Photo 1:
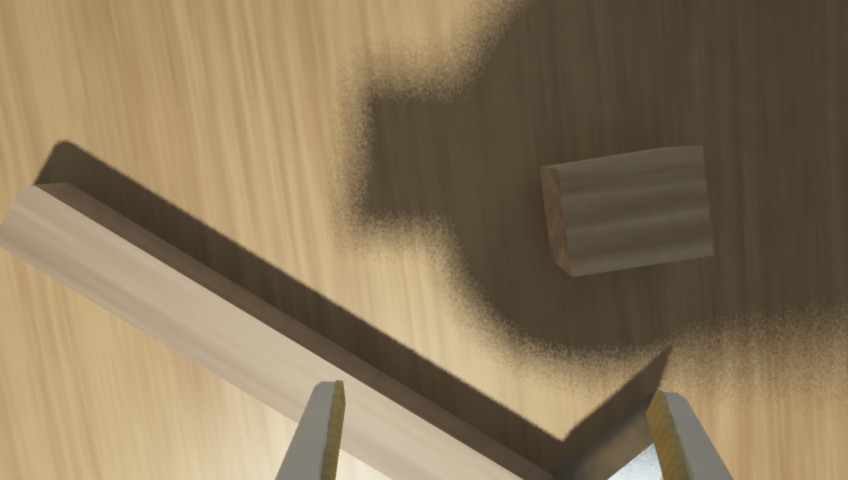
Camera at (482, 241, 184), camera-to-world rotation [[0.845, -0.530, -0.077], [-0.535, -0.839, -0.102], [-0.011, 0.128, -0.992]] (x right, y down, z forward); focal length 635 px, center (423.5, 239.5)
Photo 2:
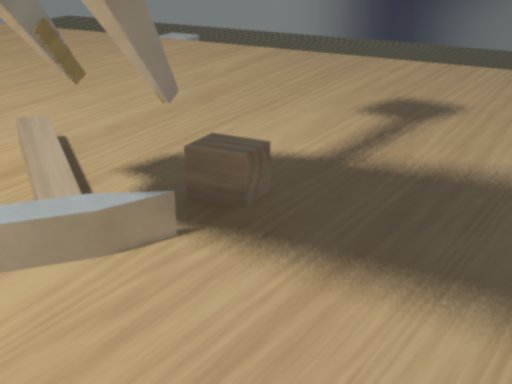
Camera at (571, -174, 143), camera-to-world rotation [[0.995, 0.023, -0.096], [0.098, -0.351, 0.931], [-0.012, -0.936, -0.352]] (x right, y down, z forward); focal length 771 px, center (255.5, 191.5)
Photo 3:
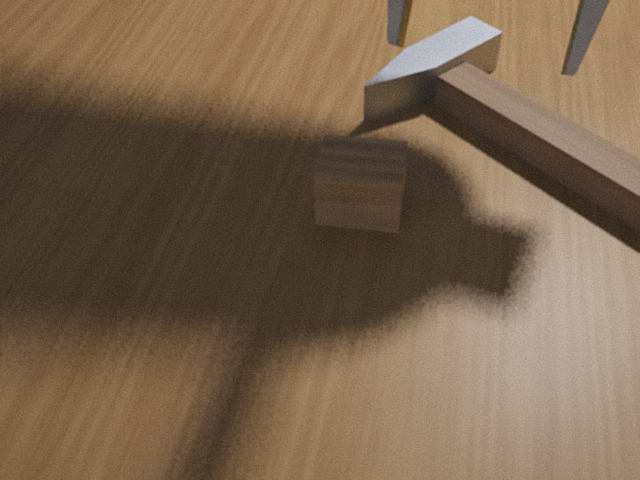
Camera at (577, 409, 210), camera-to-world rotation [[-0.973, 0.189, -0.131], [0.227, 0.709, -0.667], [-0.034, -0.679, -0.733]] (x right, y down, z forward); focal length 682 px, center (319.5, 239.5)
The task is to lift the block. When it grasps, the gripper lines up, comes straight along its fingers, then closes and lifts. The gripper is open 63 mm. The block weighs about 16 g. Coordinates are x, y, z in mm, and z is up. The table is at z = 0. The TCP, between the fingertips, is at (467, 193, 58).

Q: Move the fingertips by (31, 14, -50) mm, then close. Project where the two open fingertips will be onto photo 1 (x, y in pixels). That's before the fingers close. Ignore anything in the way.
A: (434, 226) and (660, 233)

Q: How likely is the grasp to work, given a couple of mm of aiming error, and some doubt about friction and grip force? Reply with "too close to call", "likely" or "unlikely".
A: unlikely

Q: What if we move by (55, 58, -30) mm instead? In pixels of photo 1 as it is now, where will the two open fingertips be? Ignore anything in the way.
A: (420, 28) and (687, 36)

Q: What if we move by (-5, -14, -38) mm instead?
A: (375, 390) and (609, 397)
